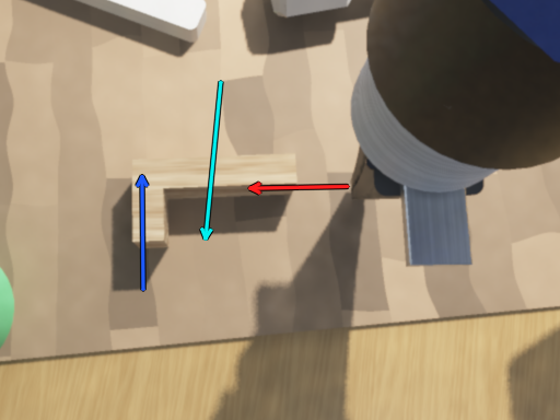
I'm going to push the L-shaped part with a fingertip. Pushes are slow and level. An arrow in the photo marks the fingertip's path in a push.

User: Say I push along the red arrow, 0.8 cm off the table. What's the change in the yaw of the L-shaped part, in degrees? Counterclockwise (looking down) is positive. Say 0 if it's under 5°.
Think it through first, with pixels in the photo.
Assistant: The push goes from (347, 186) to (250, 188).
In the photo, it goes mostly left.
The center of mass is at (199, 187).
The push's line passes through the center of mass.
Pushing left, through the center of mass, slides it with almost no turn.
Answer: 0
